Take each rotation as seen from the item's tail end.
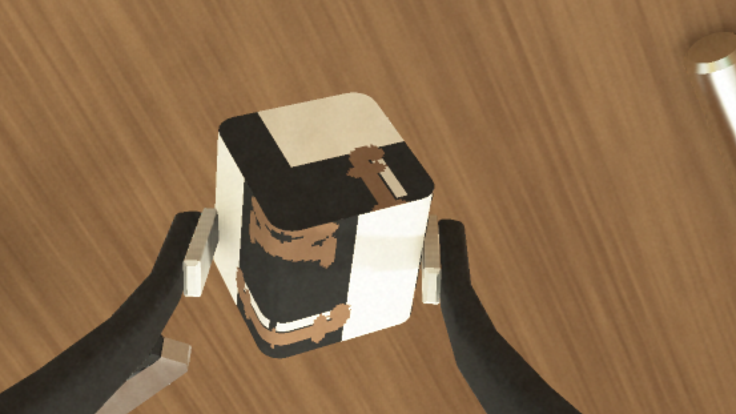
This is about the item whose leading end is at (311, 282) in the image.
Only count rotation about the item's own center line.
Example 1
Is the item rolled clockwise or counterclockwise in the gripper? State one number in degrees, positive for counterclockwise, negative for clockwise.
+27

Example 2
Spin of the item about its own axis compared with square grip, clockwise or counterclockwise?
Counterclockwise
